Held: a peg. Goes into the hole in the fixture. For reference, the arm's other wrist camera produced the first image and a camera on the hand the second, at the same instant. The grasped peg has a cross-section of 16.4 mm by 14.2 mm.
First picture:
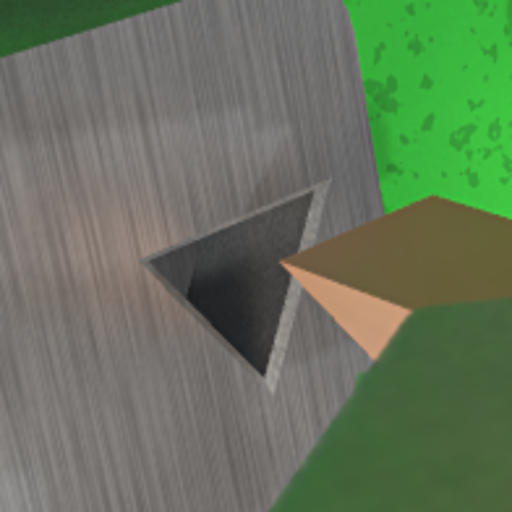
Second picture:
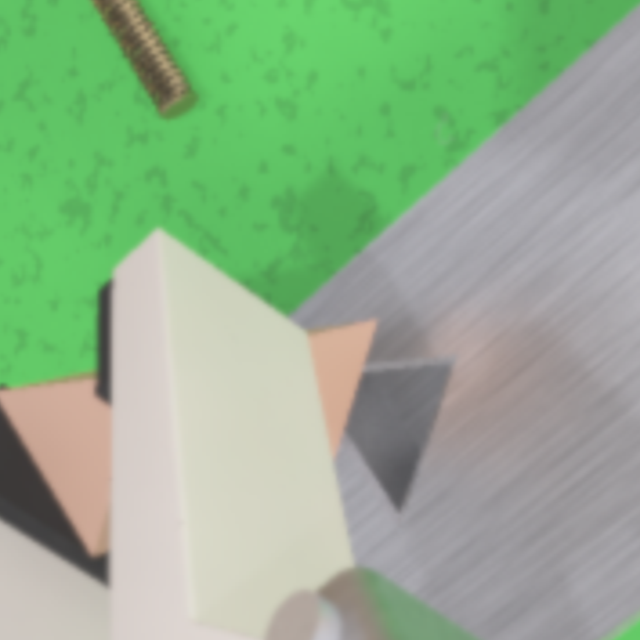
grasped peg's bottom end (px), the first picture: (367, 275)
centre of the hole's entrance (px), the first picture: (250, 278)
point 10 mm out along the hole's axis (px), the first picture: (321, 301)
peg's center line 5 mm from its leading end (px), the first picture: (401, 288)
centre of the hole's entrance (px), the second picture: (382, 418)
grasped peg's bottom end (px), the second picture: (317, 373)
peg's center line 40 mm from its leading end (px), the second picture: (115, 428)
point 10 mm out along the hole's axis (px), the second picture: (339, 427)
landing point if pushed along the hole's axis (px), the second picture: (353, 368)
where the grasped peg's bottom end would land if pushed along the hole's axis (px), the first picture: (307, 257)

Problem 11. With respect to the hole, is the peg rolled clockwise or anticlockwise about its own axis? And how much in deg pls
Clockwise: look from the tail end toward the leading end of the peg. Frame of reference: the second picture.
anticlockwise, 1°

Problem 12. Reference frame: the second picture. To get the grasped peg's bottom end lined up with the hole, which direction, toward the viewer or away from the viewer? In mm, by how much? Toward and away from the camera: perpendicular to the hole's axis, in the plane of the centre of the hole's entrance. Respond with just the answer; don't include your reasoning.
toward, 2.3 mm

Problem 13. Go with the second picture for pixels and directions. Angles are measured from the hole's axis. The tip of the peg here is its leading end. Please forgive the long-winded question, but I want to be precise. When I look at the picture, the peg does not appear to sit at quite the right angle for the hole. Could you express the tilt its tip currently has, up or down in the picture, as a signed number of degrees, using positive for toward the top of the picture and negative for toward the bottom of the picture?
+3°

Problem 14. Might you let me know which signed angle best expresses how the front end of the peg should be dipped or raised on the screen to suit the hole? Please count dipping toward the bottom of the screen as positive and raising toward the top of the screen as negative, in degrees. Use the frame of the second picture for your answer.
+3°

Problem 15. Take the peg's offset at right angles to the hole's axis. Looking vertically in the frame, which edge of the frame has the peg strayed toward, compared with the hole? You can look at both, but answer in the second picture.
The top edge

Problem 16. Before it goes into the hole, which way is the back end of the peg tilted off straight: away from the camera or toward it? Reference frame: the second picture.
The back end is tilted 2° toward the camera.

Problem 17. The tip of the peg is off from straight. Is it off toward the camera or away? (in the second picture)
away
